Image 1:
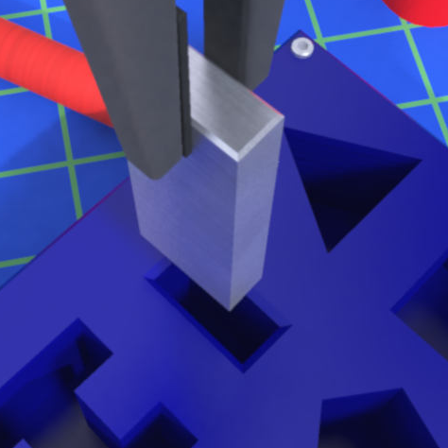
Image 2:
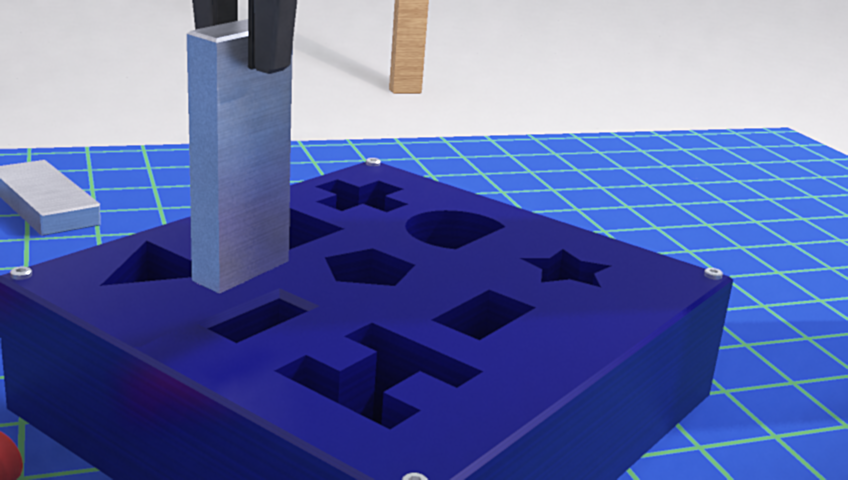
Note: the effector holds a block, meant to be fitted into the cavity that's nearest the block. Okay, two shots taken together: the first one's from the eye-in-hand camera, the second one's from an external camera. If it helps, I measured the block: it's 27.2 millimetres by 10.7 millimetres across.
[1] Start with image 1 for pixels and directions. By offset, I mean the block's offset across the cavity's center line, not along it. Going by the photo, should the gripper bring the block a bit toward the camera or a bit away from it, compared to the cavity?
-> A bit toward the camera, 4.4 mm.
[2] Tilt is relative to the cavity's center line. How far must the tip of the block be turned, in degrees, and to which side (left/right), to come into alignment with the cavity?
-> 3 degrees, left
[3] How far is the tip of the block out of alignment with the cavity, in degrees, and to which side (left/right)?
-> 3 degrees, right
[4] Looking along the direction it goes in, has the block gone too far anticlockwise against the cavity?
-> Yes
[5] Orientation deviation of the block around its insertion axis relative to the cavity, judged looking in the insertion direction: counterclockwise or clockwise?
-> counterclockwise
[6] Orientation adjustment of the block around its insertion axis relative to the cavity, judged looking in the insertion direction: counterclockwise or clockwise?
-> clockwise
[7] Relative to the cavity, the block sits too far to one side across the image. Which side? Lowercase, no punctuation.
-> left
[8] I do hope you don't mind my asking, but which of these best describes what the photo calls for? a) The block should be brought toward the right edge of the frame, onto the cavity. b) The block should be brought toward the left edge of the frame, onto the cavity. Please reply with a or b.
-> a
